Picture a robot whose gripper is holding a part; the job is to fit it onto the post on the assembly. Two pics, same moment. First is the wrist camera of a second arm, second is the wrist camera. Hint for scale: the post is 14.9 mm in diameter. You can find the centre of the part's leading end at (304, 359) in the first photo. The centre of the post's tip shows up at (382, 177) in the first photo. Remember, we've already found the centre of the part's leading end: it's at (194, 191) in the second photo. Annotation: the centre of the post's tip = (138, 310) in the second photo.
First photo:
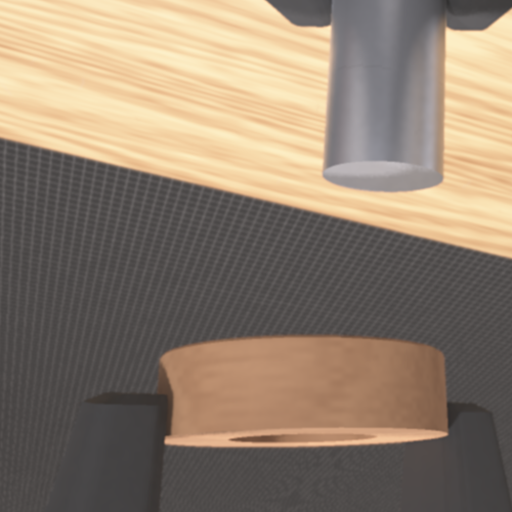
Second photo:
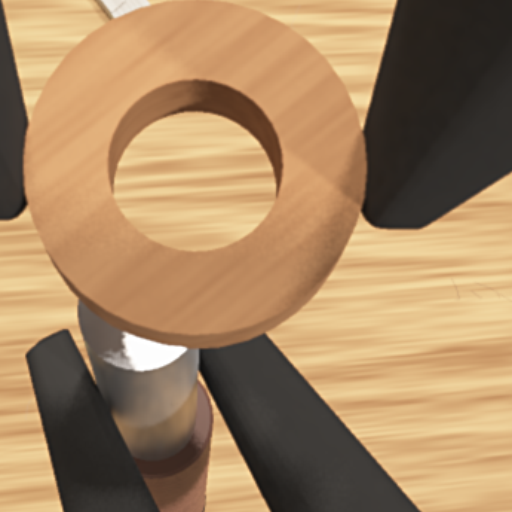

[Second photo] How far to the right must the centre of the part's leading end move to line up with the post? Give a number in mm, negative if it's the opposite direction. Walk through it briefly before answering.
Leading end at (194, 191), post at (138, 310)
Gap along the axis ≈ 21.8 mm
Pushed straight on, it lands at (193, 264)
Its miss has a component of 56.7 px to the right
Scale that way ≈ 8.28 px/mm
Offset = 56.7 / 8.28 = 6.8 mm
Answer: -6.8
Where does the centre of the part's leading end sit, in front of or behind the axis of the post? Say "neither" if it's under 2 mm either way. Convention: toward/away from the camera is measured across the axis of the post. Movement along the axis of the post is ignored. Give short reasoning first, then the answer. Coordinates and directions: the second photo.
The second photo: leading end at (194, 191), post at (138, 310)
The first photo: leading end at (304, 359), post at (382, 177)
Let g be the gap along the axis, d the offset away from the second photo's camera, and s the offset to the right in the second photo
s ≈ 6.8 mm
In the second photo it looks 11.3 mm out along the axis: 0.31 g + 0.95 d - 0.07 s = 11.3
In the first photo it looks 21.7 mm out along the axis: 0.97 g + 0.23 d - 0.1 s = 21.7
Solving: g = 21.8 mm, d = 5.3 mm
Answer: Behind
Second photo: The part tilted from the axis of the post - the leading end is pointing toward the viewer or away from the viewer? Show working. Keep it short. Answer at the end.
If it were straight, the part would be seen about 24° from end-on
It's seen about 16° from end-on
Its rear end leans 24 - 16 = 8° toward the viewer, so its leading end points away from the viewer
Answer: Away
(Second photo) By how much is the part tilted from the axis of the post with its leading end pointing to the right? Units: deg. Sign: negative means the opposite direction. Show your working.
Leading end at (194, 191)
10 mm back along its center line: (195, 160)
If it were straight, that would be at (195, 148)
The difference has a component of 0.9 px to the left
At about 10.55 px/mm, that's 0.9 / 10.55 = 0.1 mm
Its rear end leans asin(0.1 / 10) = 1° that way, so its leading end points to the right
Answer: 1
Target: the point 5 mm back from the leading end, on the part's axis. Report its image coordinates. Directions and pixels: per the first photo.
(303, 403)
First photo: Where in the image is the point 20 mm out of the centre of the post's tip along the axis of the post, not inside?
(376, 344)
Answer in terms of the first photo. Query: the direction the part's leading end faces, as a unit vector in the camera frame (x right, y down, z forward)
[-0.03, -0.93, 0.37]
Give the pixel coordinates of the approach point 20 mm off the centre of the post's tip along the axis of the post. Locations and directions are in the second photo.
(131, 250)
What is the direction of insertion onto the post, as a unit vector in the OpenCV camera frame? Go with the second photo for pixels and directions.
[-0.02, 0.21, 0.98]
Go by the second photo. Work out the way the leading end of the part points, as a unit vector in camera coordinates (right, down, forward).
[-0.02, 0.09, 1.00]
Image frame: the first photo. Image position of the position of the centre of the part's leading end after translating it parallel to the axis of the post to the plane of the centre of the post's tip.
(315, 179)
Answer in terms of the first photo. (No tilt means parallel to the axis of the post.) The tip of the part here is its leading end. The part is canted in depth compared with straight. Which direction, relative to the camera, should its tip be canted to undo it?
Toward the camera
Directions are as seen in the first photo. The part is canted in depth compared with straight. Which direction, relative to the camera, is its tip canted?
Away from the camera
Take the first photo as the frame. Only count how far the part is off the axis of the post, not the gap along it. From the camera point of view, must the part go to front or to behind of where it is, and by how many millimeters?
To front, 2.6 mm
